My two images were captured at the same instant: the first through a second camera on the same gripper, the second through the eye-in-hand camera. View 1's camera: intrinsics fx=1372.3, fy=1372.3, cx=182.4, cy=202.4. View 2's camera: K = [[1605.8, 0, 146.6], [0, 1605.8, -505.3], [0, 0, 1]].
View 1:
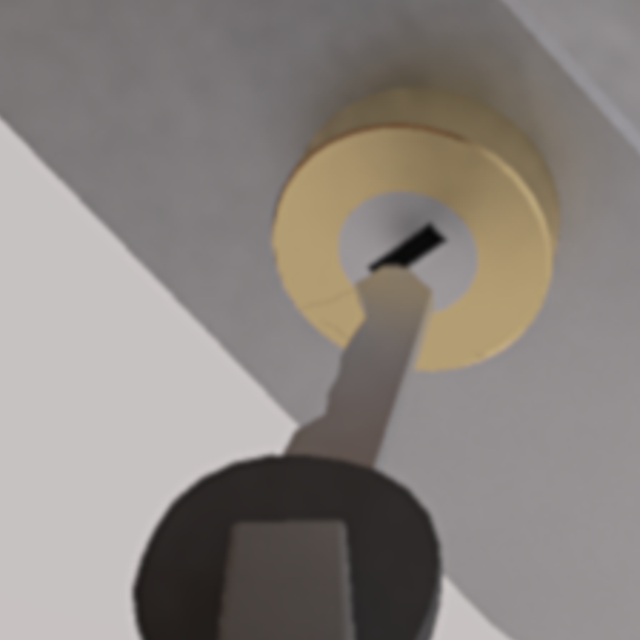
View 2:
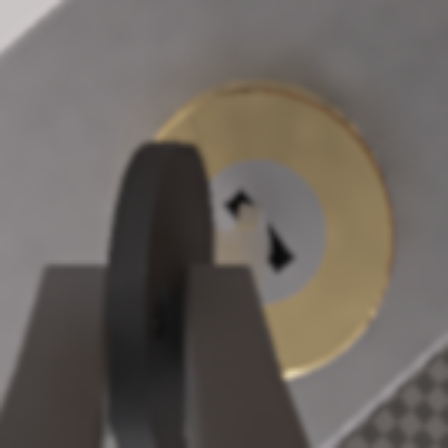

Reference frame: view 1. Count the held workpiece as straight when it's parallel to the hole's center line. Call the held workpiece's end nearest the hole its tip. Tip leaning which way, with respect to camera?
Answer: Toward the camera.
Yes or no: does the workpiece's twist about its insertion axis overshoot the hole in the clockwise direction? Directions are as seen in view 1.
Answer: Yes
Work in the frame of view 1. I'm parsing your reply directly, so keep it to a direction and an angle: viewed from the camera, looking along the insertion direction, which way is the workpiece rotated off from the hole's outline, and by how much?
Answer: clockwise 40°
